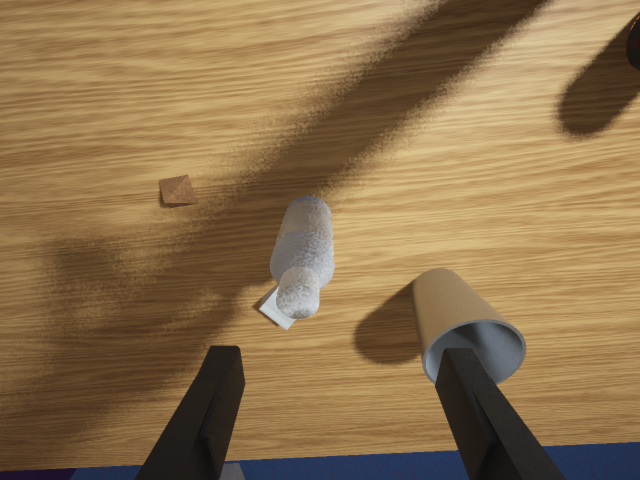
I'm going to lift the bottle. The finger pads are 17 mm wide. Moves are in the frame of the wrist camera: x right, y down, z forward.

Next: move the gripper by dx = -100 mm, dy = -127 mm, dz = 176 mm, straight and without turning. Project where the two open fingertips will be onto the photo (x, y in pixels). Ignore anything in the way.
[183, 150] and [256, 151]

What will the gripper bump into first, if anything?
Nothing
